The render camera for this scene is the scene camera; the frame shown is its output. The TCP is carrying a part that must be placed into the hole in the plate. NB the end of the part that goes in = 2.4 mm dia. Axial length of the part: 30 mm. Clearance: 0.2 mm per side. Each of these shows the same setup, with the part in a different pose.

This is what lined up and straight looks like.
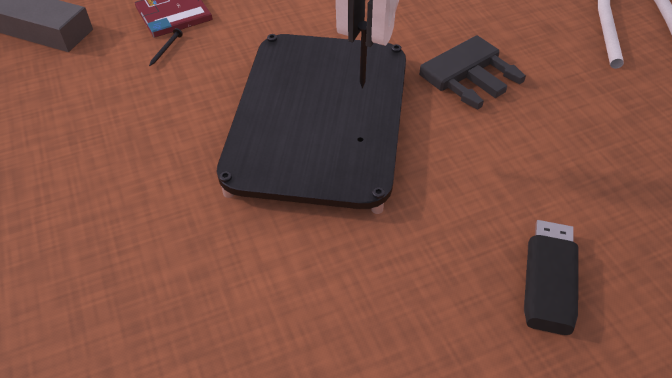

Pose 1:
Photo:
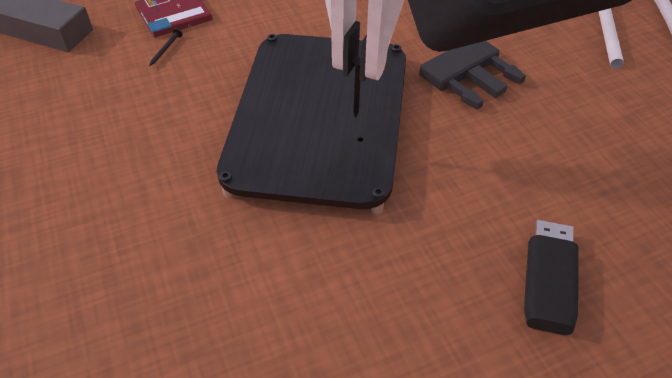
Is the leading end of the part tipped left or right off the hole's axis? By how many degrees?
1° left
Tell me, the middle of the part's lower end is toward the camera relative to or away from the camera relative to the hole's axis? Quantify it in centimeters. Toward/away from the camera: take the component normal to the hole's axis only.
0.12 cm away
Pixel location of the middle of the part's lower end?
(355, 117)
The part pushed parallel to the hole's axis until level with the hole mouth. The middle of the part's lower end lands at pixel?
(355, 137)
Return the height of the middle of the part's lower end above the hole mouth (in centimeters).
1.18

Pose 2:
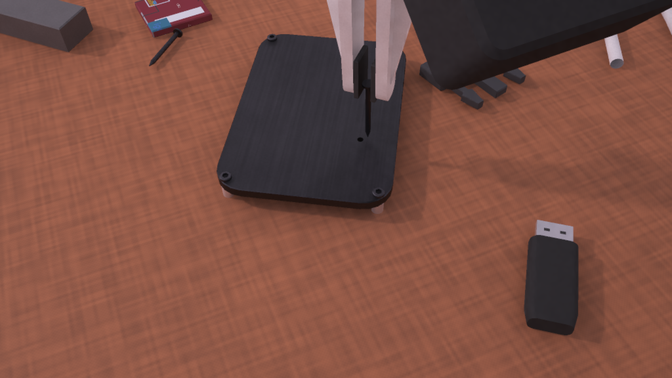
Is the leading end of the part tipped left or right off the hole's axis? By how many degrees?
2° right
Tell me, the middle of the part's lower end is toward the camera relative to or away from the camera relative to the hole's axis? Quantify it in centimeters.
0.06 cm away
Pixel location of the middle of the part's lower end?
(367, 136)
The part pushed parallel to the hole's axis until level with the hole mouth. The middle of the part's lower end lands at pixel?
(367, 138)
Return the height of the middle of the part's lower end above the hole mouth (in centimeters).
0.13

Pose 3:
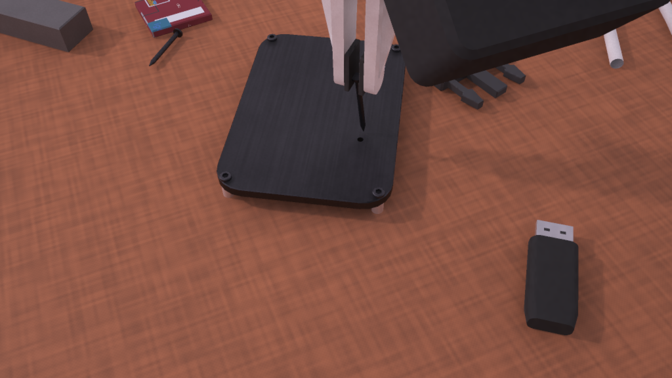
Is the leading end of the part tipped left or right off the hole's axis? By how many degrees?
7° right
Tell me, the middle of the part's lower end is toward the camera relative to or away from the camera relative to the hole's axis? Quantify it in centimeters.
0.41 cm away
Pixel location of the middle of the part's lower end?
(363, 131)
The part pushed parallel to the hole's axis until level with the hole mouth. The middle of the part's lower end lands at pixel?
(363, 133)
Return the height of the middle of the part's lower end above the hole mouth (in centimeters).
0.11

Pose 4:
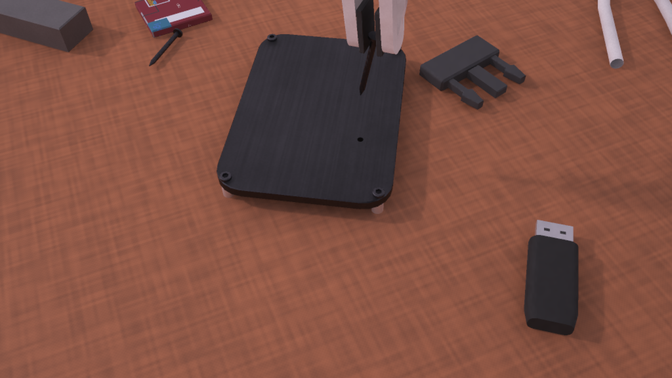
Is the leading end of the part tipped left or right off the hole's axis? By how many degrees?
9° left
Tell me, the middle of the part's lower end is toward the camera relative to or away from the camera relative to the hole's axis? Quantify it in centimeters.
0.14 cm toward
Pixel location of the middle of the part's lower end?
(360, 95)
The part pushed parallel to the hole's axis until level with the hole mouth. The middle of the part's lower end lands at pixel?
(358, 141)
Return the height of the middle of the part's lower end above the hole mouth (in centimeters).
2.70

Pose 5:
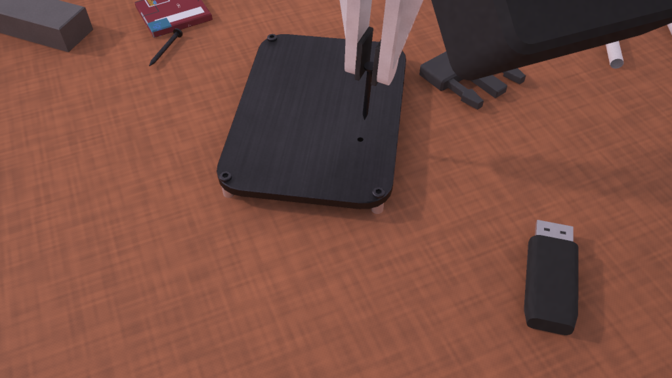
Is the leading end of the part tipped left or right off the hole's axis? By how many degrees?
3° left
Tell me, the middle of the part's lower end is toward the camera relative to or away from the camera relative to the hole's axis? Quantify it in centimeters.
0.45 cm away
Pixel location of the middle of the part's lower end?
(364, 119)
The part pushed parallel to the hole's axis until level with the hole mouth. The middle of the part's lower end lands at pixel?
(363, 132)
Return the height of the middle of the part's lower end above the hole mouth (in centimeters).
0.76

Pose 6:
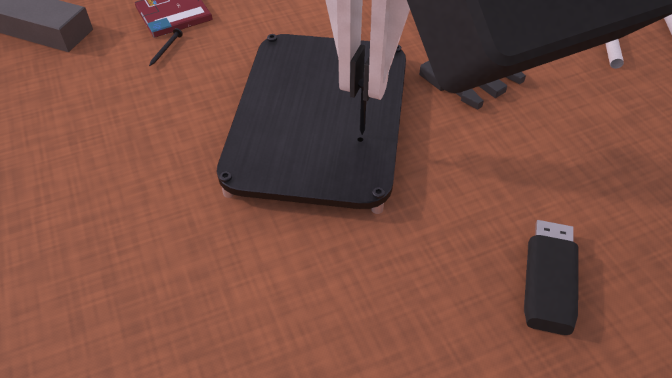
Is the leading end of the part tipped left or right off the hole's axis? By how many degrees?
0°
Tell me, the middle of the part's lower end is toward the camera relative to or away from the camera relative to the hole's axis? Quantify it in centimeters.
0.24 cm away
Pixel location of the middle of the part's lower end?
(362, 135)
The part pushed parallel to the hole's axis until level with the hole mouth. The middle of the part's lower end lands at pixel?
(362, 135)
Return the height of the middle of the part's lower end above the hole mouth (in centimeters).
0.04

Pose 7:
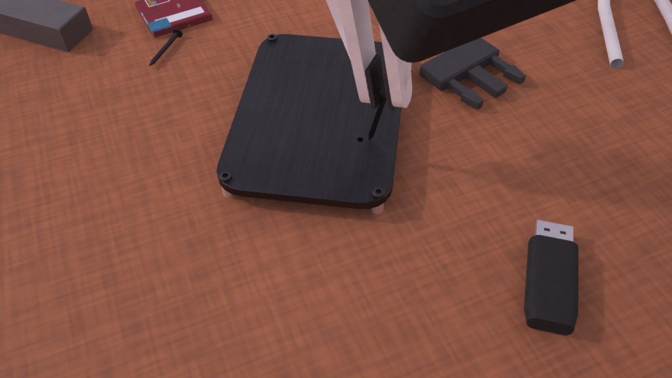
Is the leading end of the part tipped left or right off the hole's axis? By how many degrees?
11° left
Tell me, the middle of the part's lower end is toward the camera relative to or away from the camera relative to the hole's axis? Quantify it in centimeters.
0.04 cm toward
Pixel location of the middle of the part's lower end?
(369, 140)
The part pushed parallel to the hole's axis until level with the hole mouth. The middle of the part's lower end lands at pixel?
(369, 140)
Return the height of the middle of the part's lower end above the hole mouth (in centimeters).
0.02
